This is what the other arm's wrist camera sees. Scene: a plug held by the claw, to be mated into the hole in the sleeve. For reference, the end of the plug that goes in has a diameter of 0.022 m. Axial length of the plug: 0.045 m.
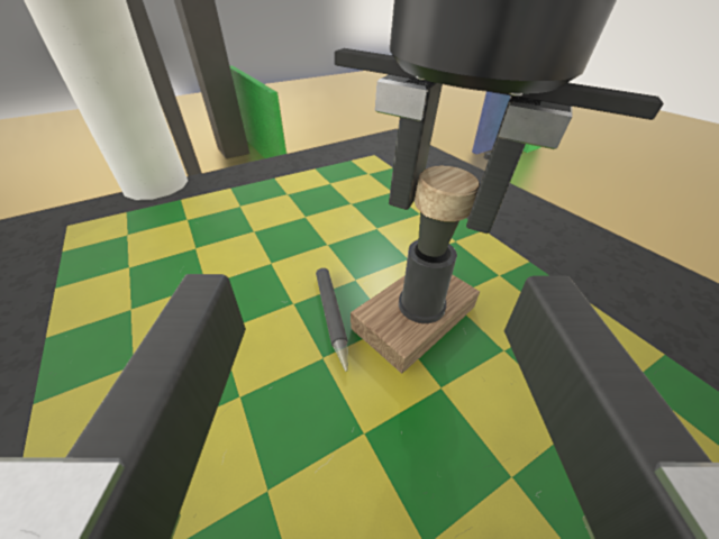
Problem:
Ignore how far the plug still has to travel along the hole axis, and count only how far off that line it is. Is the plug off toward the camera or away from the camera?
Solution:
toward the camera

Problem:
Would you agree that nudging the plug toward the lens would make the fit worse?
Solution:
Yes

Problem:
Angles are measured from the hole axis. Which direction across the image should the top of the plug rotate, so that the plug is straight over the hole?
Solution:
Left
